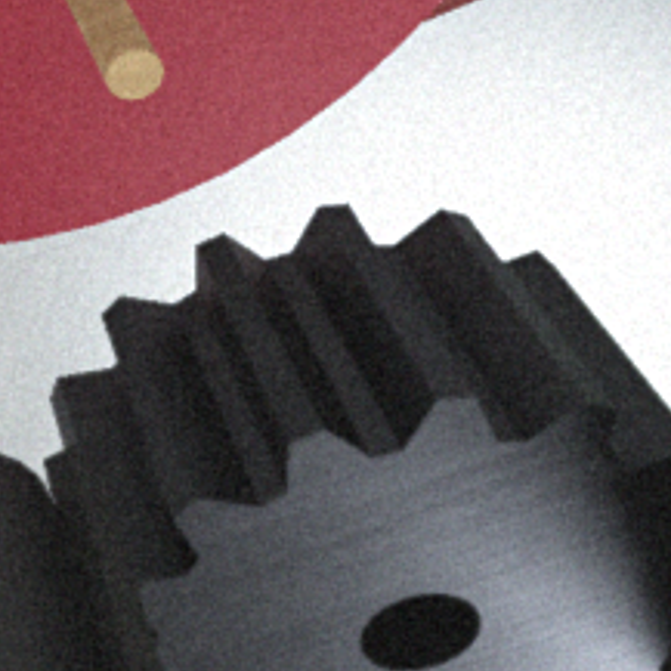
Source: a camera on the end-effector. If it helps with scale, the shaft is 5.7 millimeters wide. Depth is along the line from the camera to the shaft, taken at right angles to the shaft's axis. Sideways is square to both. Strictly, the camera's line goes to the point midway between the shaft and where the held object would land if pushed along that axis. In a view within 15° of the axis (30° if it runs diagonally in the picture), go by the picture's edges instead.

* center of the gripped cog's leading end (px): (313, 420)
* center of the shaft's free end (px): (134, 75)
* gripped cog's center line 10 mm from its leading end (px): (369, 533)
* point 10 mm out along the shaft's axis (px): (162, 126)
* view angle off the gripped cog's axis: 48°
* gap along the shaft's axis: 50.4 mm
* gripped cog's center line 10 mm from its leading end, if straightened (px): (370, 529)
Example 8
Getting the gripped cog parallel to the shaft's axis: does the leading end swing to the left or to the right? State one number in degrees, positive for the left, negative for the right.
1
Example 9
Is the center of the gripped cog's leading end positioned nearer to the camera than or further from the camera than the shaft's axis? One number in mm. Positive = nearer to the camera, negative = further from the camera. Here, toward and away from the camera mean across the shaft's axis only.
0.6
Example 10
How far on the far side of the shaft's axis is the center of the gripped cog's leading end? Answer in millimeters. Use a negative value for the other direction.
-0.6
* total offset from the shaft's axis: 0.6 mm
